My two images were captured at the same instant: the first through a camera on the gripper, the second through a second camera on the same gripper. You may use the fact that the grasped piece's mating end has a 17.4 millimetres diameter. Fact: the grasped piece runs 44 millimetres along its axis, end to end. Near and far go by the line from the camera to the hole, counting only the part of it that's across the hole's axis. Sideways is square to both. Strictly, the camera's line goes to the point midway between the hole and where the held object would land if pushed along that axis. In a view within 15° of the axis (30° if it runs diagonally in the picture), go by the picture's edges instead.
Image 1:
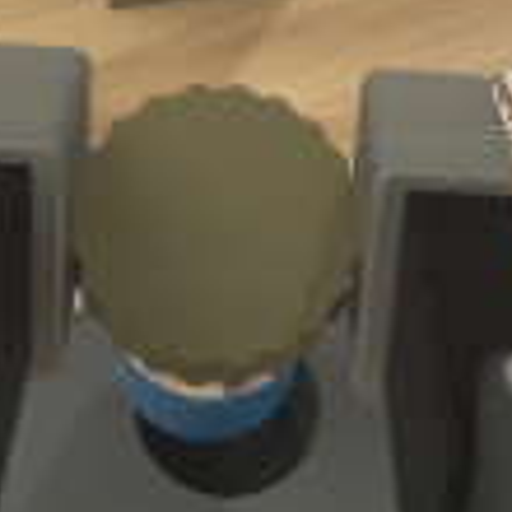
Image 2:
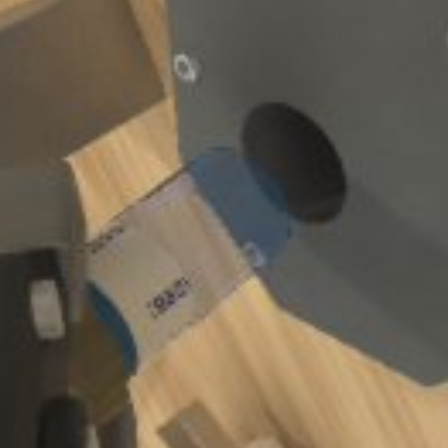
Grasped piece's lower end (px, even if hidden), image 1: [206, 355]
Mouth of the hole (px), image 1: [227, 406]
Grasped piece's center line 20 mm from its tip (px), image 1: [210, 303]
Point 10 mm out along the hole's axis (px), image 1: [231, 377]
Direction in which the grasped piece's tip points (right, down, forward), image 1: [-0.10, 0.32, 0.94]
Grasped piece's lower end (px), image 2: [243, 199]
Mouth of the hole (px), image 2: [292, 164]
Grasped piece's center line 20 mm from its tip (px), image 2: [148, 276]
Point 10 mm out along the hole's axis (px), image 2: [243, 198]
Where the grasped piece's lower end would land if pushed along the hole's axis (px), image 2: [279, 174]
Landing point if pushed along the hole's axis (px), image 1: [204, 378]

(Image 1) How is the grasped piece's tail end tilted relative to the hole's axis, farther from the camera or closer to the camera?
Closer

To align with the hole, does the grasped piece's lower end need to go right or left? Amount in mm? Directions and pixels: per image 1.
3 mm right

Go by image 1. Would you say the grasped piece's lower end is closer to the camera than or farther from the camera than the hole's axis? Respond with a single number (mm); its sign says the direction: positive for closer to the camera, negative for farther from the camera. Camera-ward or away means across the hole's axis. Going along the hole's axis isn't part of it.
-3

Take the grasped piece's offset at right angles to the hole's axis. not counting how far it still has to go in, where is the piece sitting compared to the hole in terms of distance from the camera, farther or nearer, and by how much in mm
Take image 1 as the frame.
farther, 3 mm

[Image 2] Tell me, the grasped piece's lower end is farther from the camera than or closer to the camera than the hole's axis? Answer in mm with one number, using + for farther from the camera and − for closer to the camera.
+4

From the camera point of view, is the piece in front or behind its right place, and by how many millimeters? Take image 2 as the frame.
Behind, 4 mm
